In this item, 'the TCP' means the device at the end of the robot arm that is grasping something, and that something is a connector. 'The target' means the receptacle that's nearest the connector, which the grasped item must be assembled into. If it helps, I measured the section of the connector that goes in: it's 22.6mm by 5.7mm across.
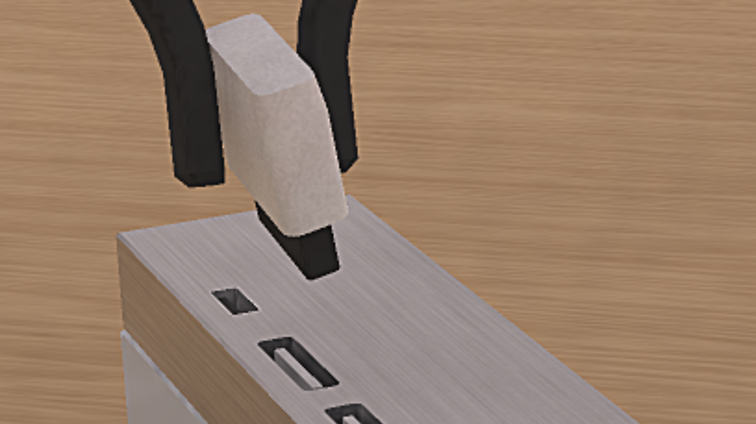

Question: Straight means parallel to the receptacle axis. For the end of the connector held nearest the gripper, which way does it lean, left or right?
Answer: left
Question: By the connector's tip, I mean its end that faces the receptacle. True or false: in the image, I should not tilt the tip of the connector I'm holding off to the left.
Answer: False
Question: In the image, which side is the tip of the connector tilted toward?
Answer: Right
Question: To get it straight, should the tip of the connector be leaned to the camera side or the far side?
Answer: Lean it 13° to the camera side.
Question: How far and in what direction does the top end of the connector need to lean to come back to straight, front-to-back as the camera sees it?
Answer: 13° away from the camera
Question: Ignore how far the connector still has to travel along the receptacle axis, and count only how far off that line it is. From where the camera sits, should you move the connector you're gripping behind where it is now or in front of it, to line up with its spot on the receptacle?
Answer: Behind
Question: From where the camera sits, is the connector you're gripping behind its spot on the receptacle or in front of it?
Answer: In front
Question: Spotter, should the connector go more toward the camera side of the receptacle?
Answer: No
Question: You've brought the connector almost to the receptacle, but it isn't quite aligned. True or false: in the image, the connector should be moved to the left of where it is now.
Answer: True
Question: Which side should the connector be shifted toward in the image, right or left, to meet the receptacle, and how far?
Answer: Left, 1 mm
